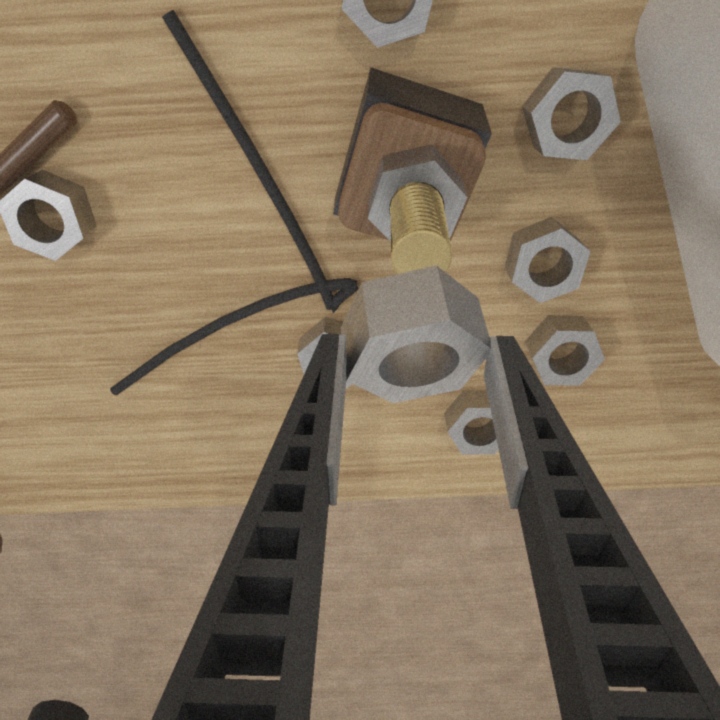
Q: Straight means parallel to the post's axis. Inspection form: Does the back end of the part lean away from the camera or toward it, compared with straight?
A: The back end leans 18° away from the camera.
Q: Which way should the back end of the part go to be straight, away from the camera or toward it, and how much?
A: Toward the camera, 18 degrees.
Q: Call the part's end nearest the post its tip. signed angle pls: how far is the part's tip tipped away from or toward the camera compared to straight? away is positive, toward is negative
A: -18°
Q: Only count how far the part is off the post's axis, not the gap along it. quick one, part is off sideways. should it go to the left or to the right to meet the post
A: to the right
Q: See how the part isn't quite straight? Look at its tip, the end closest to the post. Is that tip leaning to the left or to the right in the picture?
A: Left
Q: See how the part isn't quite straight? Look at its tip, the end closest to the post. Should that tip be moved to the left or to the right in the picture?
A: Right
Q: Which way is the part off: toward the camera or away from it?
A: Toward the camera, 5.6 mm.
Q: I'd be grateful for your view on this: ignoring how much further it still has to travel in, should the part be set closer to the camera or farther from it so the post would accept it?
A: farther
